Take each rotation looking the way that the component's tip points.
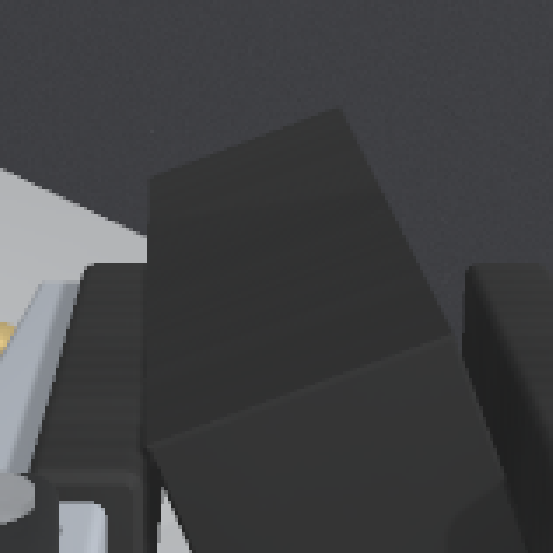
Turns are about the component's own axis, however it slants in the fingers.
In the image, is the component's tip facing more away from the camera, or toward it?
Away
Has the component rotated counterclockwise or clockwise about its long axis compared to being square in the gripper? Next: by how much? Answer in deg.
Counterclockwise, 21°
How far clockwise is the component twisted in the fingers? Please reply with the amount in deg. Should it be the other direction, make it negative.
-21
